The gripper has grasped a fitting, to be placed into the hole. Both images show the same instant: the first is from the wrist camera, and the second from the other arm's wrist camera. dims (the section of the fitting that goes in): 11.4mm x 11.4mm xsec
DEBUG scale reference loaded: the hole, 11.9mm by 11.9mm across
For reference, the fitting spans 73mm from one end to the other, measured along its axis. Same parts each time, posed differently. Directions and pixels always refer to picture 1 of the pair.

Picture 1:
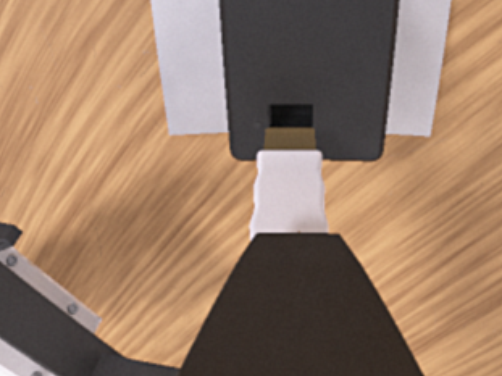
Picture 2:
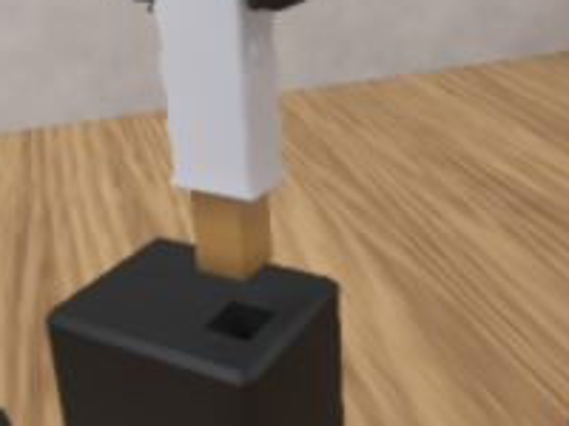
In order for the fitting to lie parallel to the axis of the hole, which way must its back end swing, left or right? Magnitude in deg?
0°

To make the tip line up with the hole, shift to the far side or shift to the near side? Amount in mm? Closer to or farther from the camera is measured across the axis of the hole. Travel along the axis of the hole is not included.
0.0 mm

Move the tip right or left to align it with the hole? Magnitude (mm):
0.0 mm

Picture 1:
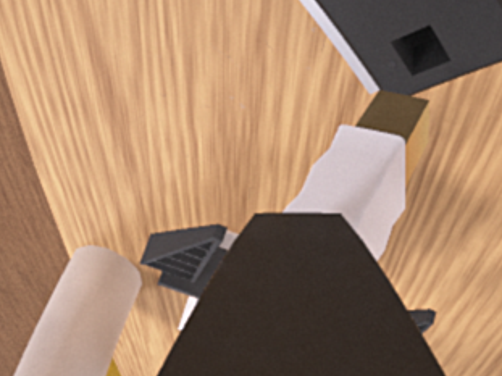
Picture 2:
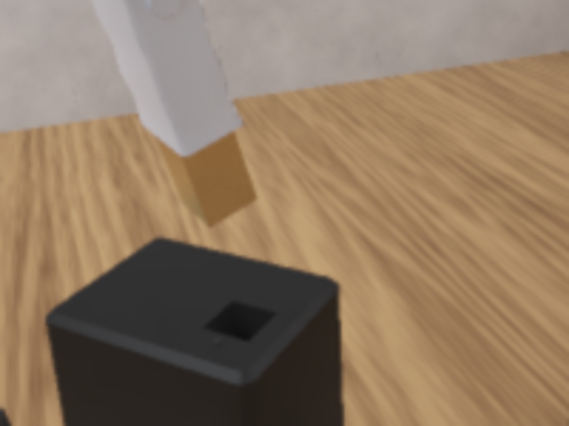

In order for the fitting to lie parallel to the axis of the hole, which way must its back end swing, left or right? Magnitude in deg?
right, 16°

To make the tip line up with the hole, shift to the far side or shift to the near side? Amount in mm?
near side, 2.0 mm

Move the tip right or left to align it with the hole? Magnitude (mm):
right, 3.1 mm

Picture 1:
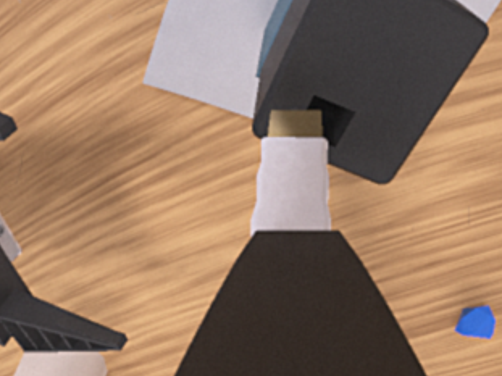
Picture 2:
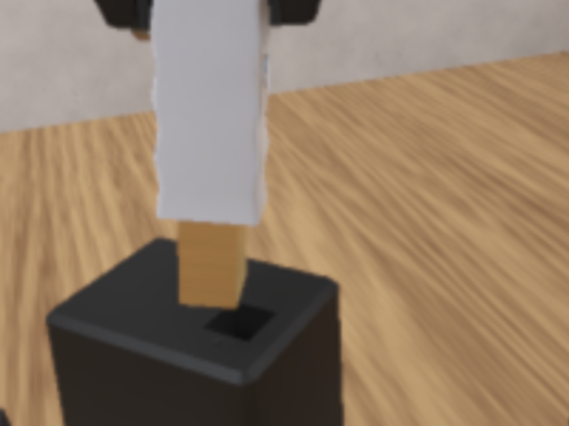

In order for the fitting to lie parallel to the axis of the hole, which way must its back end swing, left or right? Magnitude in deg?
right, 2°

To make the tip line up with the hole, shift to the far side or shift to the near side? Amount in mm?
far side, 4.0 mm

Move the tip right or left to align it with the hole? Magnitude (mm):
right, 7.3 mm
